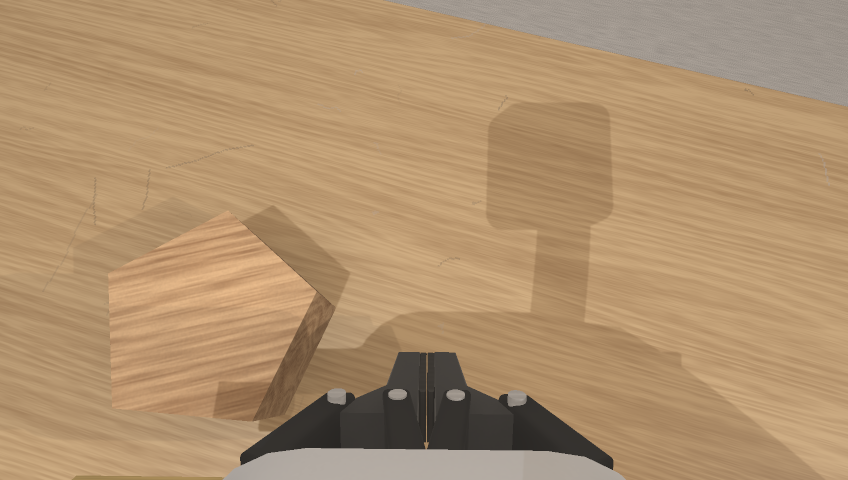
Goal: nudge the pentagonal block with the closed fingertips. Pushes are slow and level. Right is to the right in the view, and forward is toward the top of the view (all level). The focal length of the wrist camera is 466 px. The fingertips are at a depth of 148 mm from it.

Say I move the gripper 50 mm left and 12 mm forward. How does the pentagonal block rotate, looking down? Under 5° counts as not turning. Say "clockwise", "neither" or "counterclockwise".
neither

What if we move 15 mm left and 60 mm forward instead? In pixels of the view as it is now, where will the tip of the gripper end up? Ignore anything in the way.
(385, 200)

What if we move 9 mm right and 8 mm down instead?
(453, 375)

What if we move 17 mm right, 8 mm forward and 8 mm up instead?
(482, 346)
